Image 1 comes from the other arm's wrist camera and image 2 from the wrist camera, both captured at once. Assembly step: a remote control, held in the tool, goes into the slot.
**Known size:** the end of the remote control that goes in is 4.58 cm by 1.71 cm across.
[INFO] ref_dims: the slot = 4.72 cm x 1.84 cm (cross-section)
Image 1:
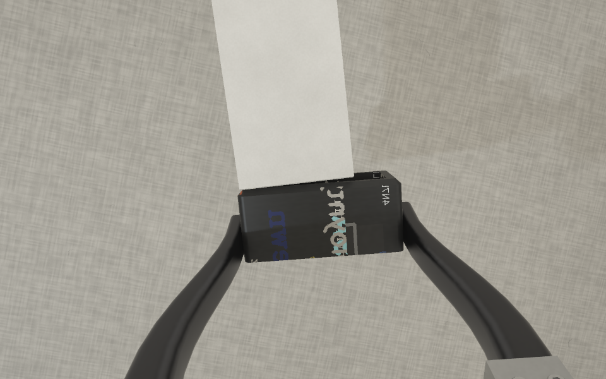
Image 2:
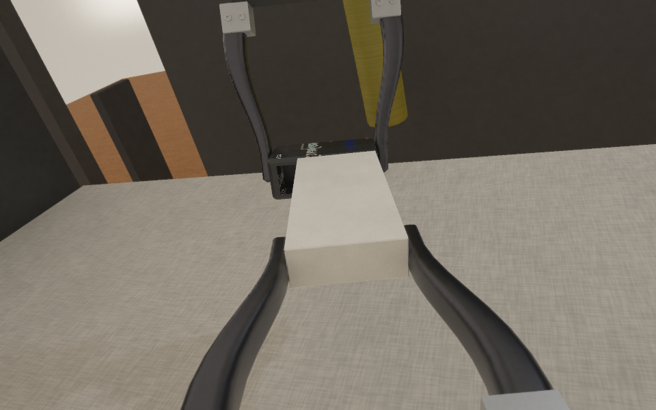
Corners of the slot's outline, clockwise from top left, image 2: [276, 166], [355, 159], [357, 188], [280, 194]
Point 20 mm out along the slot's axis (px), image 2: [315, 189]
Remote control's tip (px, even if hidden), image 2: [337, 168]
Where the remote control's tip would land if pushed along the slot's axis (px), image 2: [337, 167]
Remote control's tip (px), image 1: [297, 180]
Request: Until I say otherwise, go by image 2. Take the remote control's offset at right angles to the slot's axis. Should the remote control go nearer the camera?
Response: No
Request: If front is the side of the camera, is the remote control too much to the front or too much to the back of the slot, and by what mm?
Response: Too much to the front, 7.2 mm.
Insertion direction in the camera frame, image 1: [0.08, 0.98, 0.19]
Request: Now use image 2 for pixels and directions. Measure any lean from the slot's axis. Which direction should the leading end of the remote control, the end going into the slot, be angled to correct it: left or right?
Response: right
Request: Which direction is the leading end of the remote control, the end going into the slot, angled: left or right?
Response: left
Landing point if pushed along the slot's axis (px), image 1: [297, 183]
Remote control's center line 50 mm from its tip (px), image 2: [341, 201]
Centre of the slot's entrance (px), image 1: [327, 178]
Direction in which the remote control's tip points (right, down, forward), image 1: [0.12, 0.98, 0.17]
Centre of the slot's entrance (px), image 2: [317, 177]
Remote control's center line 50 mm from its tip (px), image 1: [282, 56]
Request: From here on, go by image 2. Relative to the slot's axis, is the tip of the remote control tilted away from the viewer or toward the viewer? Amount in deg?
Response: Toward, 1°
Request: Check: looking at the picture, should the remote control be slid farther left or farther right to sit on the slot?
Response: Farther left
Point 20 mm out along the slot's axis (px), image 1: [324, 131]
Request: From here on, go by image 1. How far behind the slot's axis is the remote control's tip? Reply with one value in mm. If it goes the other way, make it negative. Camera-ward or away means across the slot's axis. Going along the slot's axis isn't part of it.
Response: -5.0
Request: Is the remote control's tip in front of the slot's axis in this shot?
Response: Yes
